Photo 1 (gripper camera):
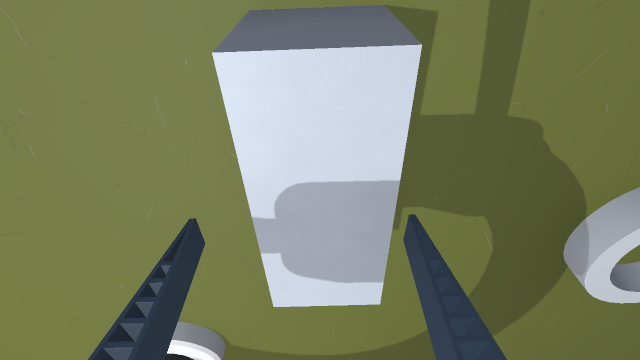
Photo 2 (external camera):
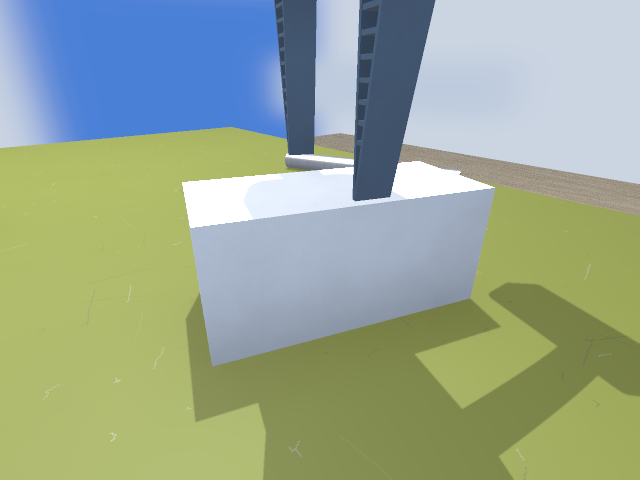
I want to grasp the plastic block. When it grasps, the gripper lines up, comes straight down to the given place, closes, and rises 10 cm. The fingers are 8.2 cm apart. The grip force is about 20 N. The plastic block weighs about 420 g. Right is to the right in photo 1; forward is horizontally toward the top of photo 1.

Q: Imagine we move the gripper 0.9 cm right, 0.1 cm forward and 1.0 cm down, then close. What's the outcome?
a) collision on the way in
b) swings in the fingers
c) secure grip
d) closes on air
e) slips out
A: c

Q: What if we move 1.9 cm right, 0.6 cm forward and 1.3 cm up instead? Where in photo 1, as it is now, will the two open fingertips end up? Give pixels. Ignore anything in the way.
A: [238, 247] and [469, 243]

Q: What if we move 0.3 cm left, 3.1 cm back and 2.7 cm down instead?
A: [223, 233] and [378, 231]

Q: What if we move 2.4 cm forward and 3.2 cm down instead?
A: [209, 136] and [398, 132]

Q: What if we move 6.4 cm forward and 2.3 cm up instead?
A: [97, 108] and [482, 101]

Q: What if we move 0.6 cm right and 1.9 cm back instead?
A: [224, 260] and [411, 257]

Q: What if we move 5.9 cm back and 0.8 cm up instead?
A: [224, 324] and [389, 321]
